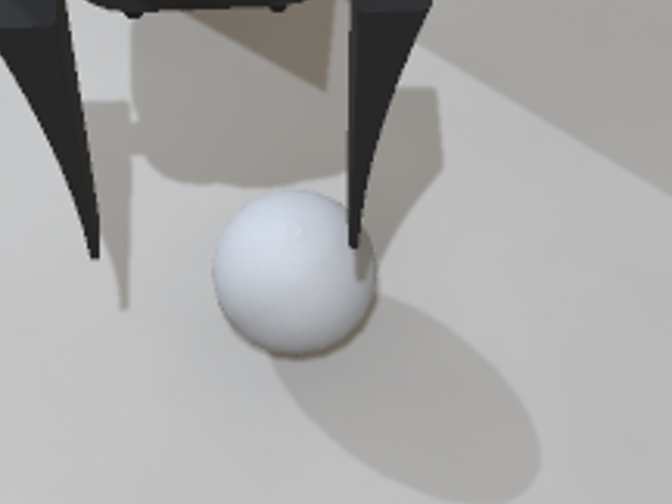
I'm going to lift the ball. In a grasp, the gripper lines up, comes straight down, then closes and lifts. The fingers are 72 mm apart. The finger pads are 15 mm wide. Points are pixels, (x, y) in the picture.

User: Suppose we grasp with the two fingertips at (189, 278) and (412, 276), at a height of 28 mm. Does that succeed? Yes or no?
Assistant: Yes
